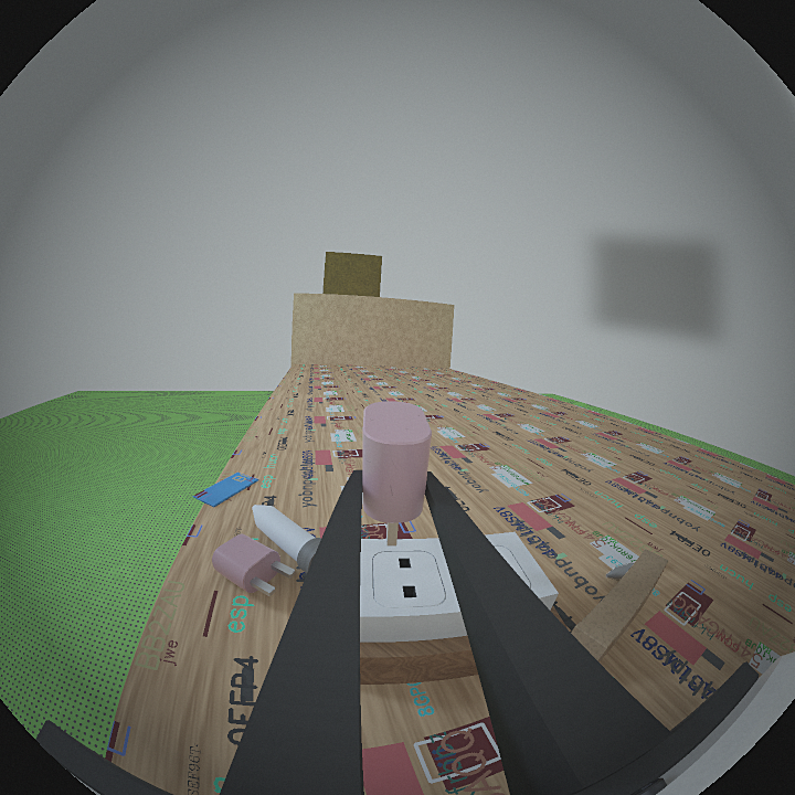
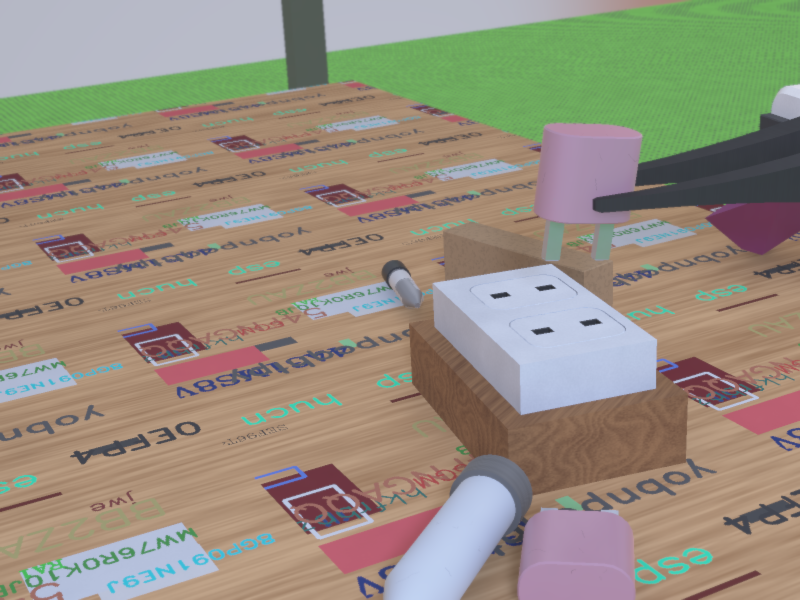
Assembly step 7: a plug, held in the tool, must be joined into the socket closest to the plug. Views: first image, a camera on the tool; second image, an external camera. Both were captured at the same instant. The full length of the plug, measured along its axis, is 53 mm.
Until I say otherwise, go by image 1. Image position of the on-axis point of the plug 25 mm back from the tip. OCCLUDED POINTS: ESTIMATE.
[392, 480]
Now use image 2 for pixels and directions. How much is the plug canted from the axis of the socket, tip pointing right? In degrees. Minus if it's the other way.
-8
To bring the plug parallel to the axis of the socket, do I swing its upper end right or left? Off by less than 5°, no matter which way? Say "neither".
Left
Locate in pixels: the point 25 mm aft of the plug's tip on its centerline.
[583, 199]
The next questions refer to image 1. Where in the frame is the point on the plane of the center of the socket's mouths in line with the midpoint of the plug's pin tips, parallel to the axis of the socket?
[386, 575]
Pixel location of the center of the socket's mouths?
[407, 576]
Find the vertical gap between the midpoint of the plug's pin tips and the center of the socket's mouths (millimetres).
33.0
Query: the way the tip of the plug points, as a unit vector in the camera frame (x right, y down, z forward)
[-0.05, 0.94, 0.33]
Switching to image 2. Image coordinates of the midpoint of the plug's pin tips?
[575, 259]
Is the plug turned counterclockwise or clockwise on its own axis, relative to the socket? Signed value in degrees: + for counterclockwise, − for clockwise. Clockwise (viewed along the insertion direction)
0
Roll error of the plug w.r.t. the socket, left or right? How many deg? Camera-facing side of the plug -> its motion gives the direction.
0°
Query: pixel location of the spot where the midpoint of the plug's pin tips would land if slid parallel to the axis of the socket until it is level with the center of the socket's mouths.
[575, 335]
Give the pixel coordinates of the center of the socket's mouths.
[566, 326]
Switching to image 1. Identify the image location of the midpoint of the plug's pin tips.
[389, 524]
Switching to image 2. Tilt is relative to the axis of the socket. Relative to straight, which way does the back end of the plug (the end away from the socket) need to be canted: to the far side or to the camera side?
Camera side
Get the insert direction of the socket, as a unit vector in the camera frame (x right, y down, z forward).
[0.05, 0.93, 0.36]
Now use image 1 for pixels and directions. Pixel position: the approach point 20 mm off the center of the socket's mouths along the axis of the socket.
[410, 547]
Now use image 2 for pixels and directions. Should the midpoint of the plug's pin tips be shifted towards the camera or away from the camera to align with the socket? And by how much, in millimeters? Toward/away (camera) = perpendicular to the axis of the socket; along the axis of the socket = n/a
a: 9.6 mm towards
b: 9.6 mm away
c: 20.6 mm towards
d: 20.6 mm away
b
